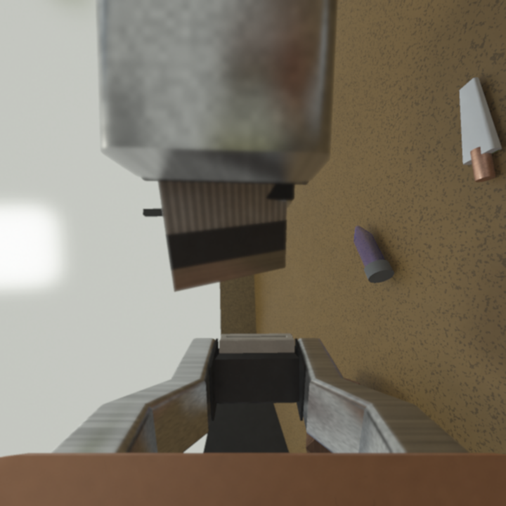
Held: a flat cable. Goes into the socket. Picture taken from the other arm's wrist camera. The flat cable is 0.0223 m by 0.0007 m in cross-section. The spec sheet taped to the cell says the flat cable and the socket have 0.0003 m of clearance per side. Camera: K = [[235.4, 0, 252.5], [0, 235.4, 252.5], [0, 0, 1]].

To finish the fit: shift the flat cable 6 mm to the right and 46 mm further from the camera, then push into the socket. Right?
No. Tilt the flat cable's rear end 19 degrees further from the camera, pivoting on its leading end. Twist it 24 degrees clockwise, as seen from its rear end. Then make that move, and guide it straight in.

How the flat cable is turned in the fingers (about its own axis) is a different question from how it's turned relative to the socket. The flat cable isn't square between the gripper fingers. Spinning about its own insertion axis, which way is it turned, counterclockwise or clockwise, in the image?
counterclockwise

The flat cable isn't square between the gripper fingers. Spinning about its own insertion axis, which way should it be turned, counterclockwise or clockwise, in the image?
clockwise

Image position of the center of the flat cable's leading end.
(234, 277)

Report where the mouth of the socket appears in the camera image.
(256, 336)

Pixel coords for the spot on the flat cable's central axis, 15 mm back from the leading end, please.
(230, 197)

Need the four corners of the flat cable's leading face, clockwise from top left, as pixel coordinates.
(175, 289), (282, 266), (284, 267), (175, 291)

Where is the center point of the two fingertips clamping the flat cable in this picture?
(228, 191)

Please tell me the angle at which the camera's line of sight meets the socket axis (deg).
70 degrees

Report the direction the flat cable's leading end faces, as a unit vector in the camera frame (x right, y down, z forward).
[0.02, 0.94, 0.33]

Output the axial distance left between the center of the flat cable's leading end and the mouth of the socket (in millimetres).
28 mm

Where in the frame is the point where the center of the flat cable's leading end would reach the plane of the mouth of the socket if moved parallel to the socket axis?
(235, 423)

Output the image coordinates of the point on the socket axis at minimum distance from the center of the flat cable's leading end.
(256, 264)
